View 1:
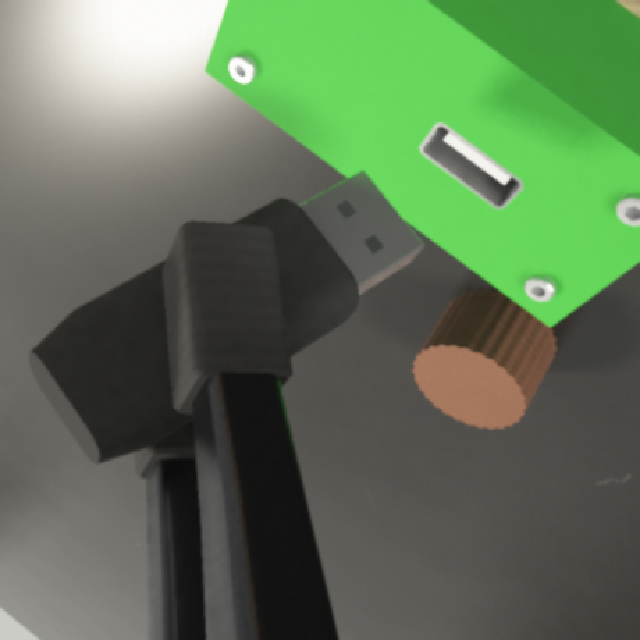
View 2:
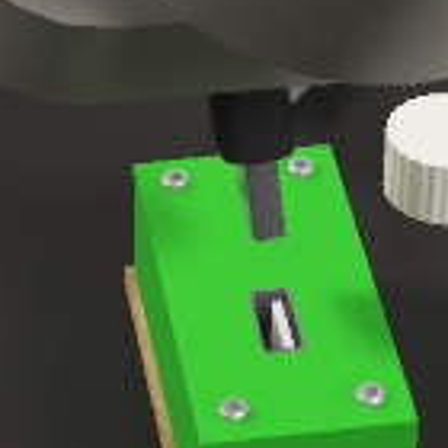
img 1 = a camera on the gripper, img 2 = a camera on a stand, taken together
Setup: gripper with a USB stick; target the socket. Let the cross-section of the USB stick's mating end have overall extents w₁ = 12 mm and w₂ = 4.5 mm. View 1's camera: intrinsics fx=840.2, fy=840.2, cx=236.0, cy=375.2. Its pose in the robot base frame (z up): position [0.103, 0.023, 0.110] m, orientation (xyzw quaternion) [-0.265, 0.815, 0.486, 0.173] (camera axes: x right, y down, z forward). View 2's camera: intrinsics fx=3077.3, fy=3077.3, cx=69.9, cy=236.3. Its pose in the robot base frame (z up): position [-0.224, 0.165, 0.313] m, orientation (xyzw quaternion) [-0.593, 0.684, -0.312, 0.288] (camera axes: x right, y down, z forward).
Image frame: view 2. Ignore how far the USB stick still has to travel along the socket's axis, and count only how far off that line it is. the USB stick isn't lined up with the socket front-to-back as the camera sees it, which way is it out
back, away from the camera
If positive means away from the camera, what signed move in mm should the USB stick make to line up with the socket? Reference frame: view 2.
-4.4 mm
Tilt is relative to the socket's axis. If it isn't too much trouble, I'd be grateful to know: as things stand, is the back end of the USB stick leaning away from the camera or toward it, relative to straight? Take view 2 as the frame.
Away
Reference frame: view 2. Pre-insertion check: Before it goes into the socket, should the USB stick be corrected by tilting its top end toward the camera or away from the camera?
Its top end should be tilted 18° toward the camera.
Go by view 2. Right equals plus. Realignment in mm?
2.1 mm
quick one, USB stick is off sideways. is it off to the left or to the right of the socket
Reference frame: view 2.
to the left
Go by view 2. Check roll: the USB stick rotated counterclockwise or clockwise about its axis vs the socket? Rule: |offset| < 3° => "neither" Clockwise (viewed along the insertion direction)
neither
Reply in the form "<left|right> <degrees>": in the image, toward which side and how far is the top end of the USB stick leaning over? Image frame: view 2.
left 7
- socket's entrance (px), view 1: (470,166)
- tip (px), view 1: (387,215)
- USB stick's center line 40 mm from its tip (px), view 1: (111,380)
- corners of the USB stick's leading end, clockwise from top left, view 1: (364,168), (426,245), (410,262), (351,188)
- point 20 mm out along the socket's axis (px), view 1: (400,267)
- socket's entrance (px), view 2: (276,320)
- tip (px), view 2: (263,225)
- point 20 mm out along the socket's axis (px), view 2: (279,210)
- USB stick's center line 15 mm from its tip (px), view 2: (251,124)
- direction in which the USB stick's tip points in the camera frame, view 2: [0.13, 0.92, 0.37]
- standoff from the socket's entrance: 13.7 mm
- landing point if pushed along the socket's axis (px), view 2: (261,299)
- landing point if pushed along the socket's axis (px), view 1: (436,150)
